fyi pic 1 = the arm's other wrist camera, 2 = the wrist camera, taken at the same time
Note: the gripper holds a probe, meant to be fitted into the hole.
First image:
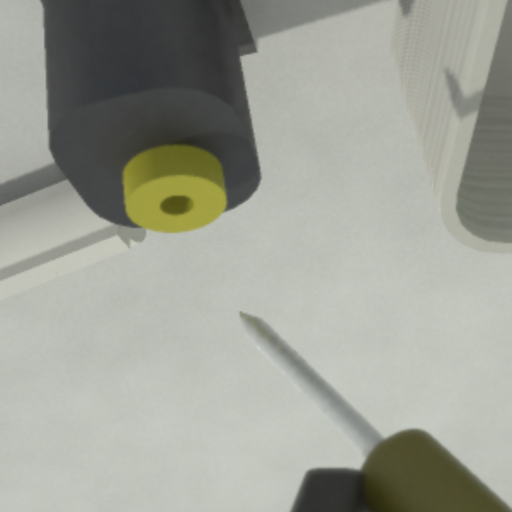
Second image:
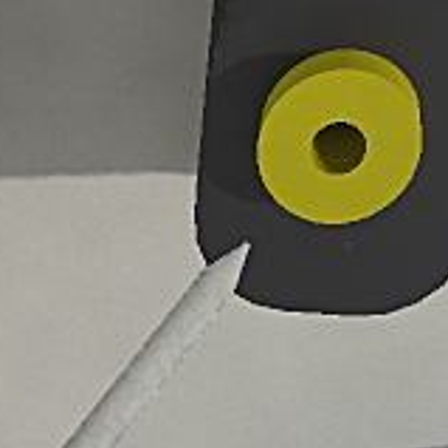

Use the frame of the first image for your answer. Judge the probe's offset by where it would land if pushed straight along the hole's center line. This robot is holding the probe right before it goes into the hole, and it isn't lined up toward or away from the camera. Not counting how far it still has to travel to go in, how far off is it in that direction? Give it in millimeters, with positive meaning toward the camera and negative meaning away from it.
+2.1 mm
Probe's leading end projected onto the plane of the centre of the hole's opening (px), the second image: (260, 152)
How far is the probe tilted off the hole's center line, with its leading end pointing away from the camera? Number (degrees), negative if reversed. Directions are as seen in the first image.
29.5
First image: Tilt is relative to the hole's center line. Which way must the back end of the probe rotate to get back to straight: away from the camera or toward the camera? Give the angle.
Away from the camera, 29.5°
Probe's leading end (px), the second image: (247, 244)
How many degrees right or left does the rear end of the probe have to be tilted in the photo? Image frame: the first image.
19.3° left.
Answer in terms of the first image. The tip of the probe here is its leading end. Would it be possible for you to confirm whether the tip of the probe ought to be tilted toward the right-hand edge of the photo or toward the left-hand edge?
It ought to be tilted toward the right-hand edge.
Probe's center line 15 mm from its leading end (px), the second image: (145, 373)
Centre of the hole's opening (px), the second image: (338, 148)
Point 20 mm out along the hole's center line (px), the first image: (191, 324)
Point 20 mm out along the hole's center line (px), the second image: (335, 238)
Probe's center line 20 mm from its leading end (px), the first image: (310, 383)
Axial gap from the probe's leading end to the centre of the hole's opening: 20.6 mm
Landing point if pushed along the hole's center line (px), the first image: (221, 191)
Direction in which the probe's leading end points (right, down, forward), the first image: [-0.61, -0.38, 0.69]
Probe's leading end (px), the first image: (240, 313)
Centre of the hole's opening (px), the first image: (177, 205)
